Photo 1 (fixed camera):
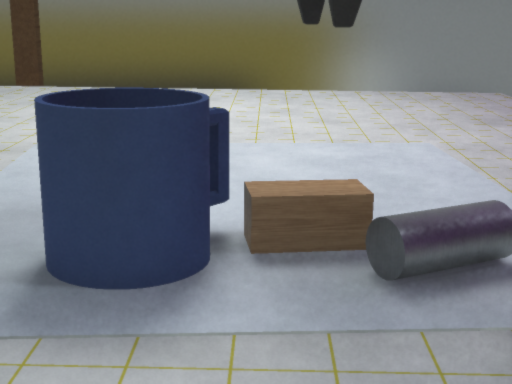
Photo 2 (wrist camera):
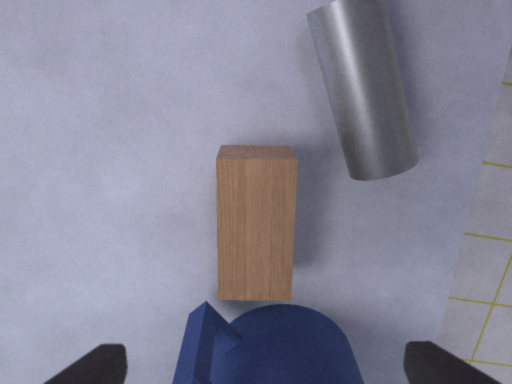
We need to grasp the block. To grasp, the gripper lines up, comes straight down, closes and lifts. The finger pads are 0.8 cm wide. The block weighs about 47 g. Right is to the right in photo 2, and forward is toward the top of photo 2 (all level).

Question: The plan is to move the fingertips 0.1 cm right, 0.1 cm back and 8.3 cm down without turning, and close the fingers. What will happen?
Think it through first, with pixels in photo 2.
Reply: Open fingertips: [185, 228] and [336, 227]
Their height above the table: 4.0 cm
Way in: clear.
Between the pads: nothing. They close 0.8 cm short of it.
Answer: The fingers miss it, and close on air.

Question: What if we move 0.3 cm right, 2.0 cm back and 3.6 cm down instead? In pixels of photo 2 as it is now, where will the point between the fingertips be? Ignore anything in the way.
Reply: [269, 334]

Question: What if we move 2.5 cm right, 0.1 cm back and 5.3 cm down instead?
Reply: [329, 257]

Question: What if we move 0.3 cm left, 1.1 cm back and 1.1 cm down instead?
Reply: [252, 360]

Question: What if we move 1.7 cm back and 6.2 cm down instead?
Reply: [259, 285]

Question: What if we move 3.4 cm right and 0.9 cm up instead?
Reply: [427, 383]

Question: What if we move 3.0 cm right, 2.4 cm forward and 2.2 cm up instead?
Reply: [455, 323]

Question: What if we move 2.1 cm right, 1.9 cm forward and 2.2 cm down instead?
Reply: [340, 241]
